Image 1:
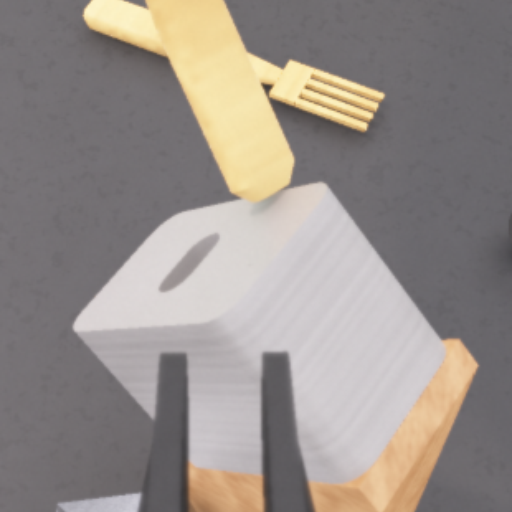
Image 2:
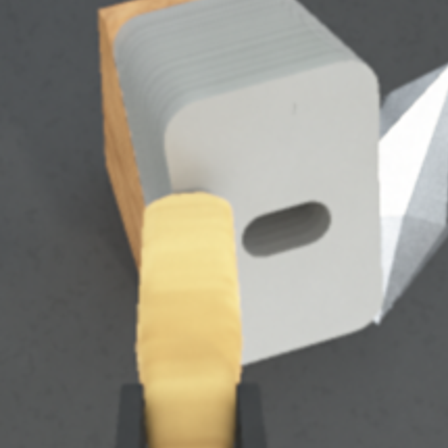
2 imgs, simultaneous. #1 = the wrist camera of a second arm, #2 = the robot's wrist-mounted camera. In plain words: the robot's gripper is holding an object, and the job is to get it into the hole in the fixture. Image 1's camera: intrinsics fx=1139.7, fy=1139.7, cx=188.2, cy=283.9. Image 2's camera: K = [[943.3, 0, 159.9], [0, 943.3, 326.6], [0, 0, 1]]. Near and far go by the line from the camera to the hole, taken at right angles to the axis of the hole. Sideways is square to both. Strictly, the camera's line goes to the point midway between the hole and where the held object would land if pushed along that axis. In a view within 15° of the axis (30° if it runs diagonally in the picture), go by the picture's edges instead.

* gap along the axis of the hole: 1 mm
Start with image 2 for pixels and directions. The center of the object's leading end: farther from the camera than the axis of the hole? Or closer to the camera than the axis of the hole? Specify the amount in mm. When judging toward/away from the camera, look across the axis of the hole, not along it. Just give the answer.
closer, 18 mm
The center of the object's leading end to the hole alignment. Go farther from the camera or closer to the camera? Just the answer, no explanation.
farther
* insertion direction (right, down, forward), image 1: [0.60, 0.73, 0.34]
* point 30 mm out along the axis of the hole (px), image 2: (345, 317)
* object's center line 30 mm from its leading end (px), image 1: (211, 62)
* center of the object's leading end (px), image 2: (187, 204)
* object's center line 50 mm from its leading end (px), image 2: (190, 387)
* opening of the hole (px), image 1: (189, 262)
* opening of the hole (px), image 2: (286, 229)
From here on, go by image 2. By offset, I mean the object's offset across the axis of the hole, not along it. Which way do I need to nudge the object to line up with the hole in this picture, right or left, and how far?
Right, 14 mm
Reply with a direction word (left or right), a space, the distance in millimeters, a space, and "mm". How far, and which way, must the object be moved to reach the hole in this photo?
right 14 mm
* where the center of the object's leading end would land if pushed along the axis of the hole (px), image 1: (274, 197)
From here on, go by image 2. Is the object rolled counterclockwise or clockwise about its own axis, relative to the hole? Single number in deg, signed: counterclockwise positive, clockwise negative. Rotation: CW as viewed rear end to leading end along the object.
-4
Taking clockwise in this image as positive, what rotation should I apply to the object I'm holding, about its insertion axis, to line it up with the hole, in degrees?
-4°
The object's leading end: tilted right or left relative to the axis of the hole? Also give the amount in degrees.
right, 14°
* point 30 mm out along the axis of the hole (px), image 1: (102, 155)
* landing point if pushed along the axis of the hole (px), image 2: (185, 200)
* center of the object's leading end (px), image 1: (270, 192)
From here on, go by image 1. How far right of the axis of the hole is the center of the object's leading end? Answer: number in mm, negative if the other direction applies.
23
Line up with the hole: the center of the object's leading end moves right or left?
left
